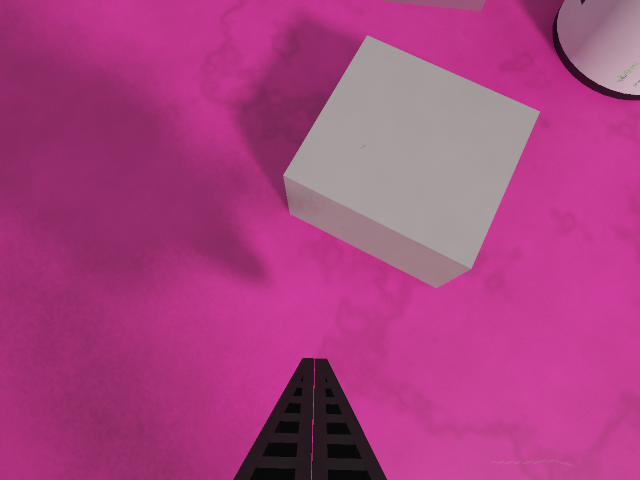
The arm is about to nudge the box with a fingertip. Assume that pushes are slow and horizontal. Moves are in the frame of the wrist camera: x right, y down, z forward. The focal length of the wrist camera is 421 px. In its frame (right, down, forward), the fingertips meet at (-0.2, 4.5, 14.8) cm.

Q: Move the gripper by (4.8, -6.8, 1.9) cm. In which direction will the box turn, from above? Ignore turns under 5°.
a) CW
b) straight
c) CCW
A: c
